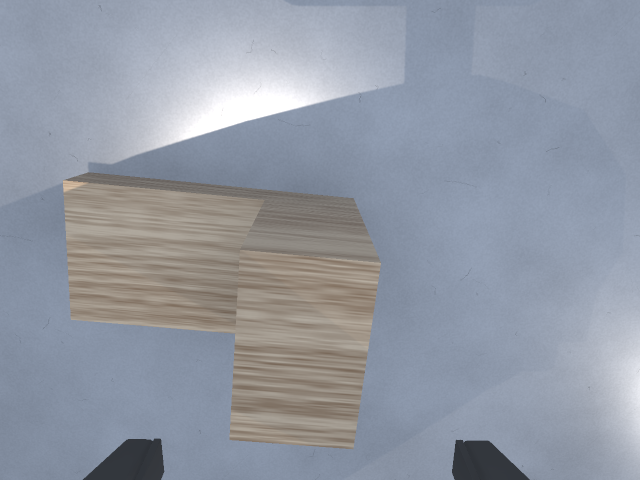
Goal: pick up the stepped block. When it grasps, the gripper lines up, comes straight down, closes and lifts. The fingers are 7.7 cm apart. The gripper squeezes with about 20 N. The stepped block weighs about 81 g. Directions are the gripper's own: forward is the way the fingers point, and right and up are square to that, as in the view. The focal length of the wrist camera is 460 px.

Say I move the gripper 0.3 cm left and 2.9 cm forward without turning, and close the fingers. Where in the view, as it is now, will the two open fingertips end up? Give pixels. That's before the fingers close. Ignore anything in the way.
(180, 389) and (417, 391)

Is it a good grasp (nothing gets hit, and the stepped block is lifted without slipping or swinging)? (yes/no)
no

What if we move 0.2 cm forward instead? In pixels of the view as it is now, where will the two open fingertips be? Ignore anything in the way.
(165, 448) and (451, 449)

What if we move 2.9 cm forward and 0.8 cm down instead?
(192, 410) and (425, 411)

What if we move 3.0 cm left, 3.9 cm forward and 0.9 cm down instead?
(114, 393) and (334, 394)
